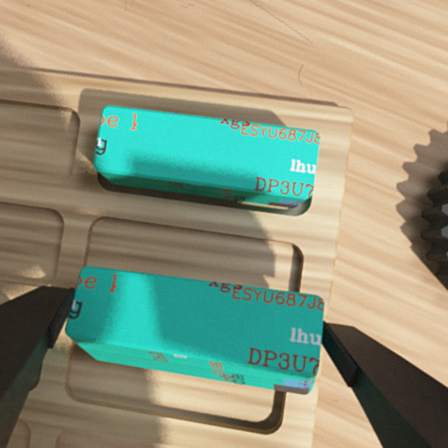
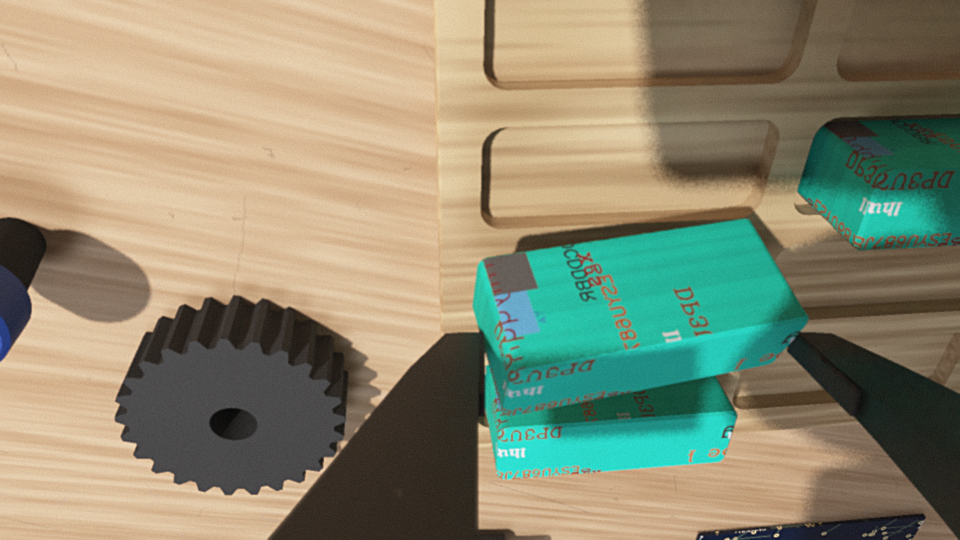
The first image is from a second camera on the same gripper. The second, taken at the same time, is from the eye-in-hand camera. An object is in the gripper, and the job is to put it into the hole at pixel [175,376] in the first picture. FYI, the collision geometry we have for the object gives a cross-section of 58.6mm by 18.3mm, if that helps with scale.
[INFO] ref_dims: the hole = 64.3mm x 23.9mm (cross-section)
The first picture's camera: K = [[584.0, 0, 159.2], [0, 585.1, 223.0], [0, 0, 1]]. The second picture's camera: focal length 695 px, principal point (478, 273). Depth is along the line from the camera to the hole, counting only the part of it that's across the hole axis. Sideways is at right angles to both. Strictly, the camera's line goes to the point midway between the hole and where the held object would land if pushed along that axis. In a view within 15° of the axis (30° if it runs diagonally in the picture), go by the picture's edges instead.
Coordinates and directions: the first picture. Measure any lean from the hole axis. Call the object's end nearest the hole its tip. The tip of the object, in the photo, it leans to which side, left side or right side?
right

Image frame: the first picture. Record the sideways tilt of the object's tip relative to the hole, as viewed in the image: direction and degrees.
Right, 5°

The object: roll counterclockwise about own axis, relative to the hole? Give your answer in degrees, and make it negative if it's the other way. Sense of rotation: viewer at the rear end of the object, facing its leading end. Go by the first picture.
0

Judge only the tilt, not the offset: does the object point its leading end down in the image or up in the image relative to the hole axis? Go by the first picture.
down

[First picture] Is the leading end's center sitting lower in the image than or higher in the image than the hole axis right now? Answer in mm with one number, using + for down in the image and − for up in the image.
-11.6
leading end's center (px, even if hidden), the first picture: (202, 343)
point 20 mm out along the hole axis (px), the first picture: (170, 391)
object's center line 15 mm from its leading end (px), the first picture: (195, 328)
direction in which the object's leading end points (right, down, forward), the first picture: [0.18, 0.43, 0.89]
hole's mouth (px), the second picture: (628, 175)
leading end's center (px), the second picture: (610, 262)
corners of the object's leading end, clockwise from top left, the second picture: (480, 258), (748, 217), (719, 265), (474, 306)
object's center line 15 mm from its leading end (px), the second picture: (636, 322)
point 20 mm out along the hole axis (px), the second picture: (658, 222)
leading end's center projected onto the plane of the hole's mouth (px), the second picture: (593, 227)
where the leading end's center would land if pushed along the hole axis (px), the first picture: (203, 337)
